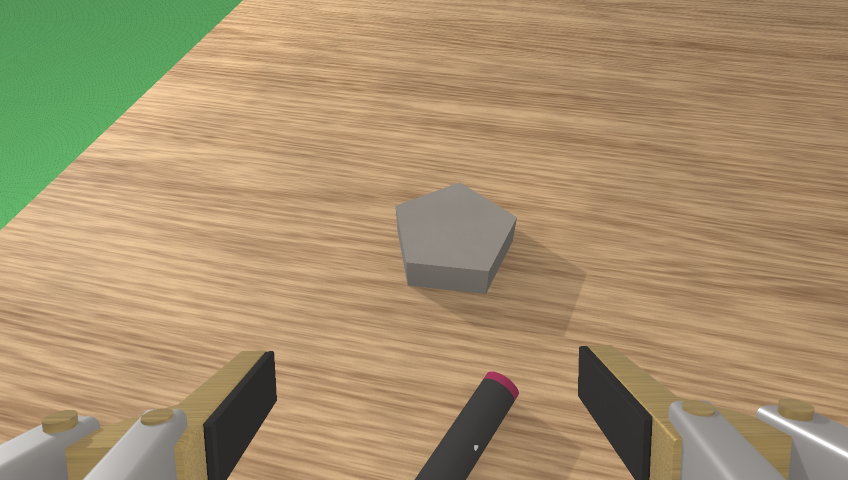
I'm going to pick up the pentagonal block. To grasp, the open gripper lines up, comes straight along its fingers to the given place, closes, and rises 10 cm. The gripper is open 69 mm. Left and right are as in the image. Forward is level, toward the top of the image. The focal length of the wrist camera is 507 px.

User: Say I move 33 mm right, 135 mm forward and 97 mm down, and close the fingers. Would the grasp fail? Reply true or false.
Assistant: true
